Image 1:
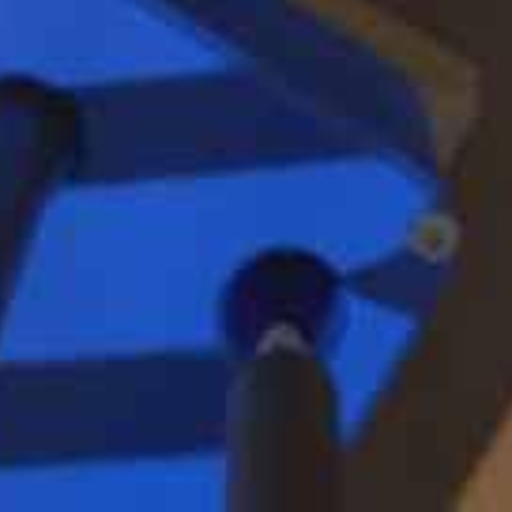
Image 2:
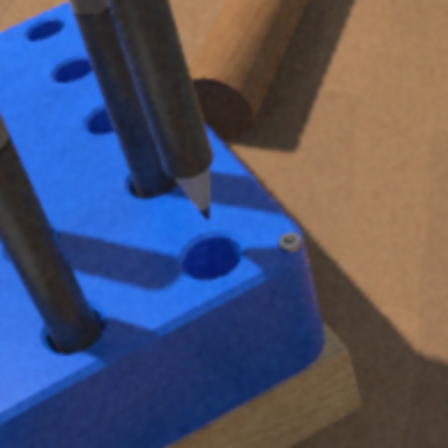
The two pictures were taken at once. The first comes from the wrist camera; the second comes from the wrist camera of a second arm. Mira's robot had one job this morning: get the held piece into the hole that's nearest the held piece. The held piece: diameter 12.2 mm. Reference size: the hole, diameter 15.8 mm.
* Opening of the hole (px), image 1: (287, 317)
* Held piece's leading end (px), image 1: (280, 321)
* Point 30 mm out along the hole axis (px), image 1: (285, 436)
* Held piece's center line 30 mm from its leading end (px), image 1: (285, 457)
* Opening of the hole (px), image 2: (211, 255)
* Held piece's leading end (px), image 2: (207, 218)
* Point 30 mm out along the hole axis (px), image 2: (182, 165)
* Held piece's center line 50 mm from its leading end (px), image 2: (156, 57)
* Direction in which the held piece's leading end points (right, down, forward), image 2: [0.10, 0.63, 0.77]
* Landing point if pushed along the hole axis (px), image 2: (216, 245)
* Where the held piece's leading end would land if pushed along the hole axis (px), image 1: (281, 288)

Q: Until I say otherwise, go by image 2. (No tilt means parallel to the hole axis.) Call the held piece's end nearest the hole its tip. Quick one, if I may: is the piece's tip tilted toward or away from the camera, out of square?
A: Away

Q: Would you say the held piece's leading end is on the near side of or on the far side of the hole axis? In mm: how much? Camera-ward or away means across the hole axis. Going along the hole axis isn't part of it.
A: Far side, 3.0 mm

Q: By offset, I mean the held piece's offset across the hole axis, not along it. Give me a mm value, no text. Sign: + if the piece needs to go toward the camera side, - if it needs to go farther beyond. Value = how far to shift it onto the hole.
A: 3.0

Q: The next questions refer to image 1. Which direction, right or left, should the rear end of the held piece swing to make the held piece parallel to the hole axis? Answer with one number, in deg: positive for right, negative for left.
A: -2

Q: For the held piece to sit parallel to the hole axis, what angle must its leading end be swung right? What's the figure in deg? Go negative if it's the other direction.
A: 2

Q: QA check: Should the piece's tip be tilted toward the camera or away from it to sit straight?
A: The tip should be tilted 2° away from the camera.

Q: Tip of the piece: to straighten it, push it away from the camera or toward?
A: Away
